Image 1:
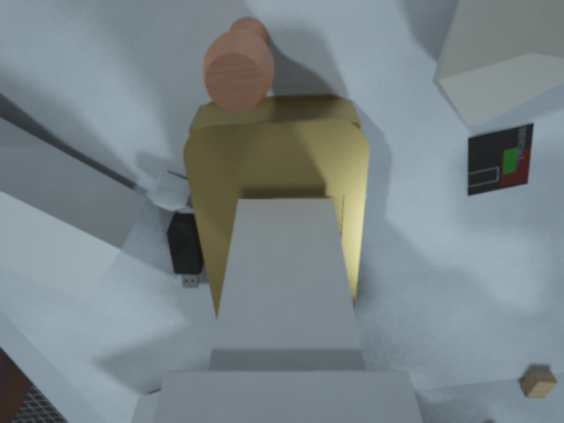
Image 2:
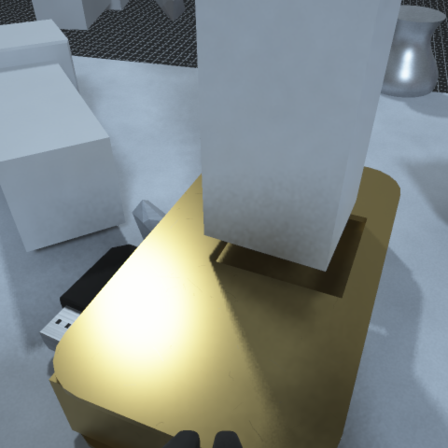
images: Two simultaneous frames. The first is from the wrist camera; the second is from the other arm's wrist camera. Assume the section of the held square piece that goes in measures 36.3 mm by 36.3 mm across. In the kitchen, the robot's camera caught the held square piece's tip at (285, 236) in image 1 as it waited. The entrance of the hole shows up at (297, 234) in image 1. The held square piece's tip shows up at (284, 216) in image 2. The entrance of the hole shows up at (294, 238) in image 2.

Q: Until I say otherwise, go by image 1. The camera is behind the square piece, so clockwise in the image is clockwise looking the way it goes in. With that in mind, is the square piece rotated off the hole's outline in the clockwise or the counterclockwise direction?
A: It's rotated off in the clockwise direction.

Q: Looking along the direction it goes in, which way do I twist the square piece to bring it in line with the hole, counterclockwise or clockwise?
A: Twist it 2° counterclockwise.

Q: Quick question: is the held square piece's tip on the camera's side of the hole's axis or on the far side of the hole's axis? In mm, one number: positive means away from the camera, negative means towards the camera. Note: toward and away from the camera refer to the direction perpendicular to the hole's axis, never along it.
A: -3

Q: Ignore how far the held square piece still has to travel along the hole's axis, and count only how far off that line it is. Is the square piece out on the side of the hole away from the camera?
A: No

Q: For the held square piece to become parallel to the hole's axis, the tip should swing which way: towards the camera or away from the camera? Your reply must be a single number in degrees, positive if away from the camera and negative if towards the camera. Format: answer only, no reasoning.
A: -1

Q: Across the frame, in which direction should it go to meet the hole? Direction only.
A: right
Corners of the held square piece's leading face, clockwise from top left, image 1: (238, 199), (333, 198), (327, 269), (244, 269)
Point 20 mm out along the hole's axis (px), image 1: (298, 266)
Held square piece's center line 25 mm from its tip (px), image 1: (286, 279)
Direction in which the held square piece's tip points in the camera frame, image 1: [0.01, -0.56, 0.83]
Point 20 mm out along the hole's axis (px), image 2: (301, 183)
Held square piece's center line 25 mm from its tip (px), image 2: (291, 142)
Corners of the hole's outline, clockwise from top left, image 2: (257, 191), (367, 218), (342, 298), (212, 260)
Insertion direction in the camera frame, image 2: [-0.02, 0.74, 0.67]
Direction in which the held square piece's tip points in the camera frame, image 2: [-0.03, 0.75, 0.66]
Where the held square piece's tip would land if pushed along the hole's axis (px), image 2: (282, 228)
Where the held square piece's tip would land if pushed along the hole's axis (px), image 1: (285, 229)

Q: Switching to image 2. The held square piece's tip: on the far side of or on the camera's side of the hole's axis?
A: Far side

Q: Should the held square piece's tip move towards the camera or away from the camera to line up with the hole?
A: Towards
